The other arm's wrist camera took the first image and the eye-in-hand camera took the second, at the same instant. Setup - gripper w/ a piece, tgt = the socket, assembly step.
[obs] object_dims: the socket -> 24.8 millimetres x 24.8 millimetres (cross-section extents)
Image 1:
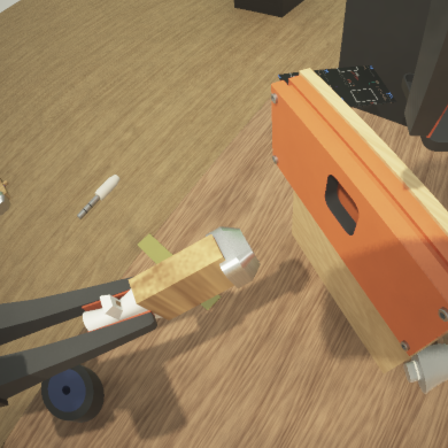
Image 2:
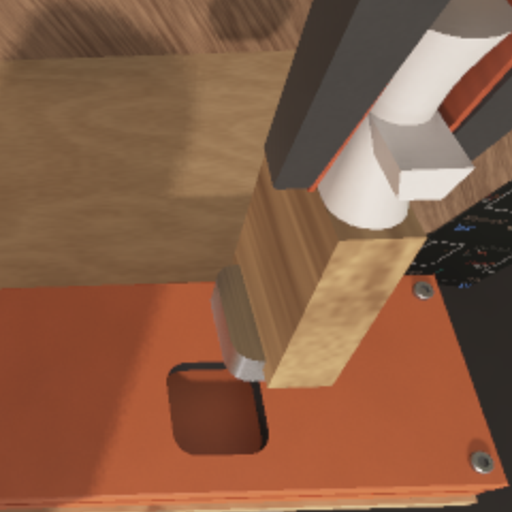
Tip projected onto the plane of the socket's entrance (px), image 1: (340, 205)

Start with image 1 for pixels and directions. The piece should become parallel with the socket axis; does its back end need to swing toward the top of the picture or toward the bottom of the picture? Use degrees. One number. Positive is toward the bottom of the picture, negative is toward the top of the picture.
-6

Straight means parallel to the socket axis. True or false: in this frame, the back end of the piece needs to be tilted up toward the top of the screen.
True
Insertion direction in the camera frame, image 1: [0.88, -0.36, 0.31]
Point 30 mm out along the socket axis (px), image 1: (281, 233)
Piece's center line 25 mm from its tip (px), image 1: (198, 275)
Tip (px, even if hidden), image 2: (265, 347)

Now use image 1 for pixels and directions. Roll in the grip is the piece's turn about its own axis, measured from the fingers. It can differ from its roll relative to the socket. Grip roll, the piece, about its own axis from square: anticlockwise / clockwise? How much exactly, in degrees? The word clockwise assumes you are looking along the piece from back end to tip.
0°
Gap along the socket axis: 45 mm
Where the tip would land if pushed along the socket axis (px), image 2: (217, 407)

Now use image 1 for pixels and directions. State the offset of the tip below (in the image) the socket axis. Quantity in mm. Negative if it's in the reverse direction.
0
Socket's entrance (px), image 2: (216, 406)
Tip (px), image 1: (250, 246)
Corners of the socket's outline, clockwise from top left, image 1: (328, 169), (361, 210), (351, 240), (323, 201)

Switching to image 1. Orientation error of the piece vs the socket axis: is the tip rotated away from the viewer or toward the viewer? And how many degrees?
Toward, 10°

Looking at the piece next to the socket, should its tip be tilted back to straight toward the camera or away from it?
Its tip should be tilted back away from the camera.
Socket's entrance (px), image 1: (340, 205)

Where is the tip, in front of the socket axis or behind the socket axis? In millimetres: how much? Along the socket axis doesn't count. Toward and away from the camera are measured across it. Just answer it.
0 mm
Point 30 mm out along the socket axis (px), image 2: (245, 370)

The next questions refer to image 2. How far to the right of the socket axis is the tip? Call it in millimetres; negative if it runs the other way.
0
